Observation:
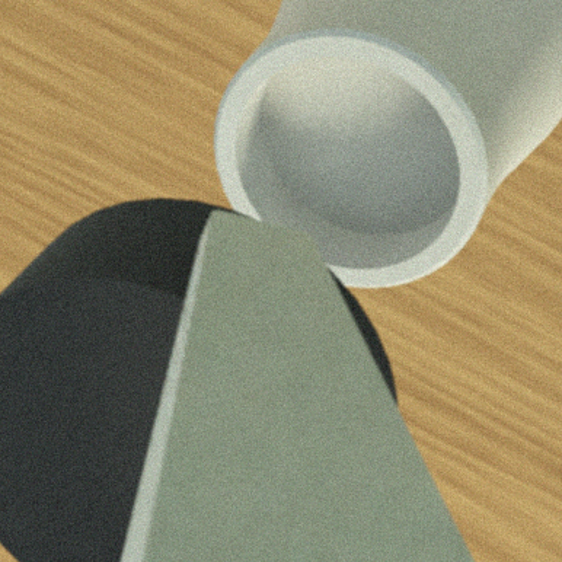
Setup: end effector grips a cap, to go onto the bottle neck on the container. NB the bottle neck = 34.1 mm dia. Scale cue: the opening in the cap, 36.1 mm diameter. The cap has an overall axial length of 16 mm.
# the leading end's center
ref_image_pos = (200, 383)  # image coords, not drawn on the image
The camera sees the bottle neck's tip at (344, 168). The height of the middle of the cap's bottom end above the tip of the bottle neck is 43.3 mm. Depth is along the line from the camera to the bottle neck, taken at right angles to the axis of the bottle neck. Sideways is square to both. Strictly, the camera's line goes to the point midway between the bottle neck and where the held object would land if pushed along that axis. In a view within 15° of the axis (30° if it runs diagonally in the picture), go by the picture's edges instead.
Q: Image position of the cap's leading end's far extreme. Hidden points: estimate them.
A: (121, 501)
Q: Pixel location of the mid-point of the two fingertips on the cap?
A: (171, 411)
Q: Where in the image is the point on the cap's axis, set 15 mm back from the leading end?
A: (139, 470)
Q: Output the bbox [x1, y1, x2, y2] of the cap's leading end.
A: [20, 196, 398, 544]
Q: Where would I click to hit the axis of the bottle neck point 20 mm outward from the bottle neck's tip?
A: (286, 253)
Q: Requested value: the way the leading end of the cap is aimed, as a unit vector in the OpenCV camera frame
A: [0.39, -0.55, 0.74]
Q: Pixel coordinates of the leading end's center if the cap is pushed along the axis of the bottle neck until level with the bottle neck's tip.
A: (339, 175)
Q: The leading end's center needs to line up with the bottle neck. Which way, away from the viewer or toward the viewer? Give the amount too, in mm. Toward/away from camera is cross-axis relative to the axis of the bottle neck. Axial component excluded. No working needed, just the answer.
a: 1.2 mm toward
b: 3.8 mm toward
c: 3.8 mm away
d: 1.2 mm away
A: a
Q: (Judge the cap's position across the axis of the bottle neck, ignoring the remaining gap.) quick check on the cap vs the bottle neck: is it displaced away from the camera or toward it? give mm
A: away from the camera, 1.2 mm
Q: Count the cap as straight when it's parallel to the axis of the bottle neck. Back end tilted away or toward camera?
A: toward
